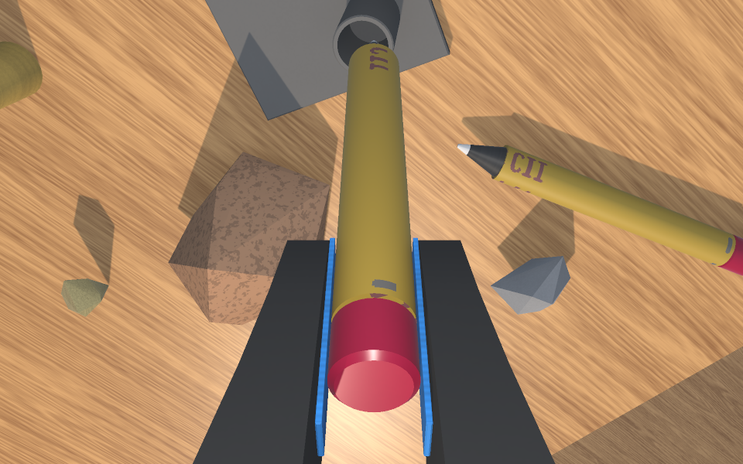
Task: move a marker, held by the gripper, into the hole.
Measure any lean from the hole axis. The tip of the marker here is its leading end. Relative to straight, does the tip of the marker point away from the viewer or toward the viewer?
toward
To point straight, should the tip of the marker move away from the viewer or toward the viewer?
away
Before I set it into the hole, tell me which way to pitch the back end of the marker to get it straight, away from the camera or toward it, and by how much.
Toward the camera by 3.0°
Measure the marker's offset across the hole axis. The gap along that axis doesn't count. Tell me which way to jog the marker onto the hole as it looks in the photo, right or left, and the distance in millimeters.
Left, 2.7 millimeters
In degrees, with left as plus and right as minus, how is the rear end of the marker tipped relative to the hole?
-6.5°
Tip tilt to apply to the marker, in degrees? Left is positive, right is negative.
-6.5°
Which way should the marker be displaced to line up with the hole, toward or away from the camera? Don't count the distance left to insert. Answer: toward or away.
away
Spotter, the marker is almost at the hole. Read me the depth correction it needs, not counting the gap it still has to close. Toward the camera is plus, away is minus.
-4.5 mm
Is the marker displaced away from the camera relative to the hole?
No
